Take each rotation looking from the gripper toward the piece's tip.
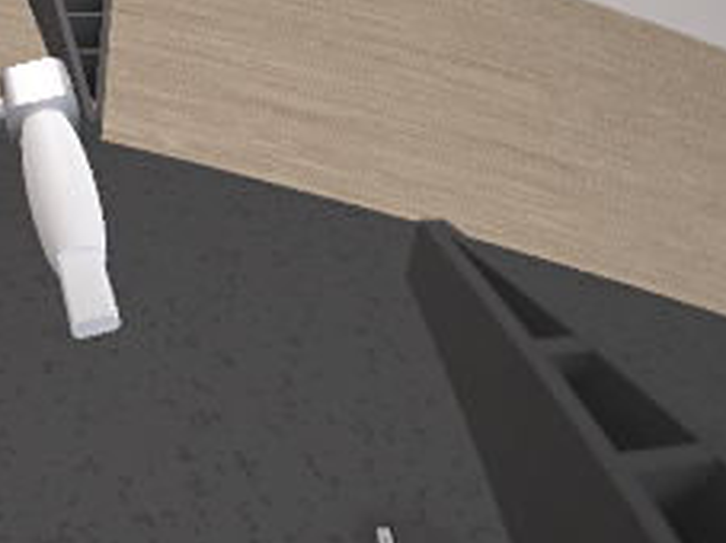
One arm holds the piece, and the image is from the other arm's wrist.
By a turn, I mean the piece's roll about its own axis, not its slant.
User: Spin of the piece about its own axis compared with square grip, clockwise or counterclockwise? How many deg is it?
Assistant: Clockwise, 14°
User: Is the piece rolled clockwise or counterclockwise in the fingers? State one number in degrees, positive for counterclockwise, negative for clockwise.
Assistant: -14
